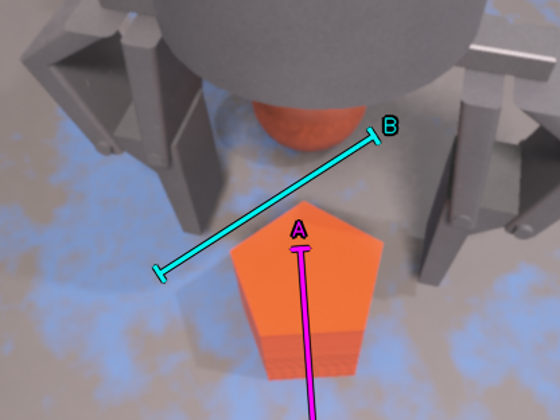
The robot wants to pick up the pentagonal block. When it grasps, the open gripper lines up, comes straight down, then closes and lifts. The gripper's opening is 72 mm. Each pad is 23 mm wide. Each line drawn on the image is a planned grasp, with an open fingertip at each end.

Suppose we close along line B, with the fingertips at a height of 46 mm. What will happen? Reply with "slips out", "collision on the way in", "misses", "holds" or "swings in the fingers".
misses
